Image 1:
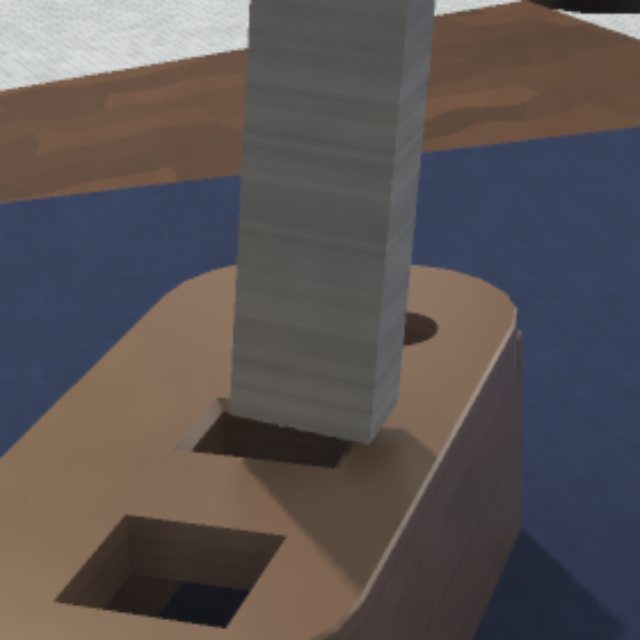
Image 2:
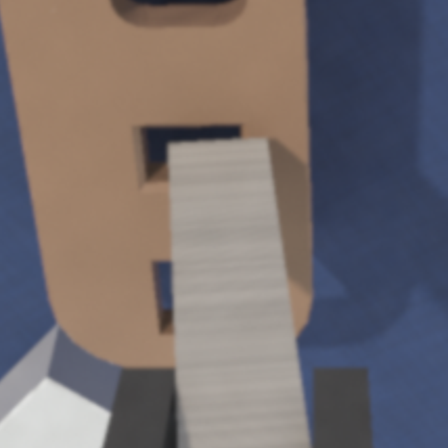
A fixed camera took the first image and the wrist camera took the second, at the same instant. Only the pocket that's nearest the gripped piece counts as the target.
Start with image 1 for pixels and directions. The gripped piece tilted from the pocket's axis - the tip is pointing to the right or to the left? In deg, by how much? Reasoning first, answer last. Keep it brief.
Tip at [314, 410]
30 mm back along its center line: [332, 156]
If it were straight, that would be at [302, 154]
The difference has a component of 29.9 px to the right
At about 9.55 px/mm, that's 29.9 / 9.55 = 3.1 mm
Its tail end leans asin(3.1 / 30) = 6° that way, so its tip points to the left
Answer: Left, 6 degrees
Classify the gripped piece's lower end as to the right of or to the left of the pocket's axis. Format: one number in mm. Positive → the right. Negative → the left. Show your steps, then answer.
Tip at [314, 410], pocket at [274, 431]
Gap along the axis ≈ 2.9 mm
Pushed straight in, it lands at [315, 434]
Its miss has a component of 40.3 px to the right
Scale that way ≈ 8.87 px/mm
Offset = 40.3 / 8.87 = 4.5 mm
Answer: 4.5
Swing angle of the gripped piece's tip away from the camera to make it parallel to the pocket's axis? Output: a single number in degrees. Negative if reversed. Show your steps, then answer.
Tip at [314, 410]
30 mm back along its center line: [332, 156]
If it were straight, that would be at [302, 154]
The difference has a component of 2.5 px nearer to the camera
At about 2.93 px/mm, that's 2.5 / 2.93 = 0.9 mm
Its tail end leans asin(0.9 / 30) = 2° that way, so its tip points further from the camera
Answer: -2
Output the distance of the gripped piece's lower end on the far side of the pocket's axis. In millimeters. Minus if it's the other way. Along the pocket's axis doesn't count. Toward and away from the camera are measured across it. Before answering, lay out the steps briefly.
Image 1: tip at [314, 410], pocket at [274, 431]
Image 2: tip at [218, 166], pocket at [192, 158]
Let g be the gap along the axis, d the offset away from image 1's camera, and s the offset to the right in image 1
s ≈ 4.5 mm
In image 1 it looks 2.1 mm out along the axis: 0.9 g + 0.44 d - 0.01 s = 2.1
In image 2 it looks 0.7 mm out along the axis: 0.59 g - 0.71 d - 0.4 s = 0.7
Solving: g = 2.9 mm, d = -1.1 mm
Answer: -1.1
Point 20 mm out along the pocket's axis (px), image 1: [265, 267]
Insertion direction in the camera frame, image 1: [0.08, 0.91, 0.40]
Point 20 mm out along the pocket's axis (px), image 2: [182, 232]
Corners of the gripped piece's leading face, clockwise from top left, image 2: [168, 142], [266, 136], [267, 189], [172, 195]
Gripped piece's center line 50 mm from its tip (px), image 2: [237, 376]
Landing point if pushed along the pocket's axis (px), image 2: [219, 156]
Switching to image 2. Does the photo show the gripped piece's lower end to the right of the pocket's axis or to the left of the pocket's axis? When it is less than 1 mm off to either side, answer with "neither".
Right
